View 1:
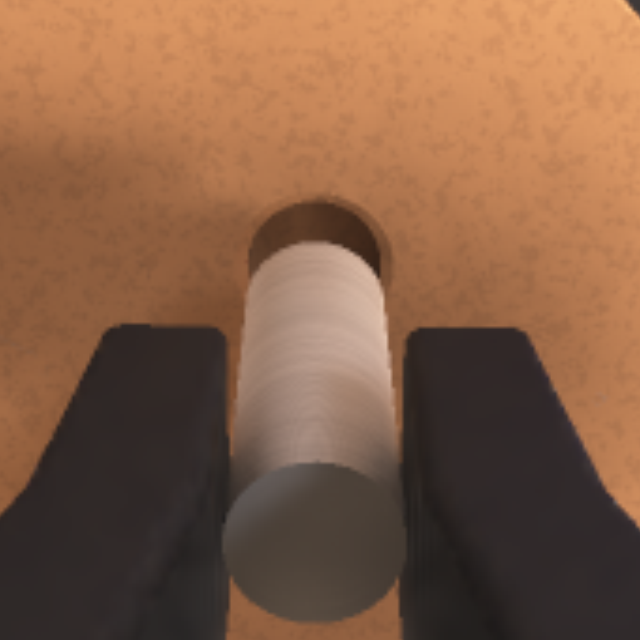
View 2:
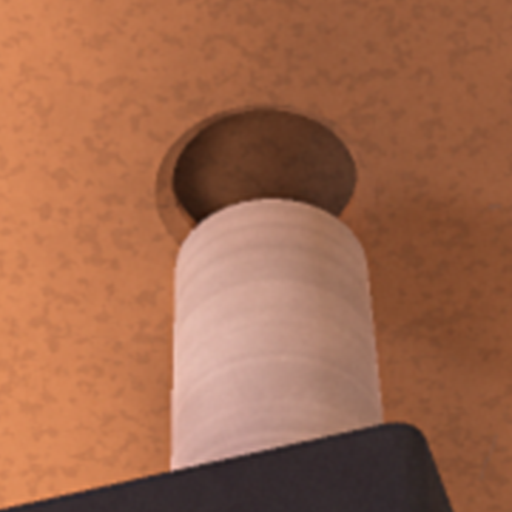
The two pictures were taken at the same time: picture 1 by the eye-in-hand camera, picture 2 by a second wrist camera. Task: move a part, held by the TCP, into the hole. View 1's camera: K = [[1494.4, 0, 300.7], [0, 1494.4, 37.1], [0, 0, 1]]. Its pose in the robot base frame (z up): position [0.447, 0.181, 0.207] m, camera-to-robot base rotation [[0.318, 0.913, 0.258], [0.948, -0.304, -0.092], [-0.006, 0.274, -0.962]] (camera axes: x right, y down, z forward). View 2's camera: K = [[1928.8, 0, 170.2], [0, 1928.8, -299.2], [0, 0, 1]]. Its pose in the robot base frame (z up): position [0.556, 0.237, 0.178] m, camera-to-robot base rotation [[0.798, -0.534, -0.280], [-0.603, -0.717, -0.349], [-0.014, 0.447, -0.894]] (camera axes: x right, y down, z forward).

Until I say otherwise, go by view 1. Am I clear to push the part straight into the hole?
Yes. It's lined up and straight, so guide it straight in.
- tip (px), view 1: [314, 305]
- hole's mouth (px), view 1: [314, 267]
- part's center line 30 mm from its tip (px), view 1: [314, 487]
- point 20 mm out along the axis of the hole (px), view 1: [314, 366]
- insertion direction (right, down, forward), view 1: [0.01, -0.27, 0.96]
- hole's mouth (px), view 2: [265, 192]
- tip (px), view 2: [271, 273]
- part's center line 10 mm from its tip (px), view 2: [276, 389]
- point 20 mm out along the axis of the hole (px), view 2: [275, 414]
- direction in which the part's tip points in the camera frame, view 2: [0.02, -0.45, 0.89]
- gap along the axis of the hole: 8 mm
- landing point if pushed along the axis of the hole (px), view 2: [267, 191]
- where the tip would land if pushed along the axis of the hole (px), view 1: [314, 268]
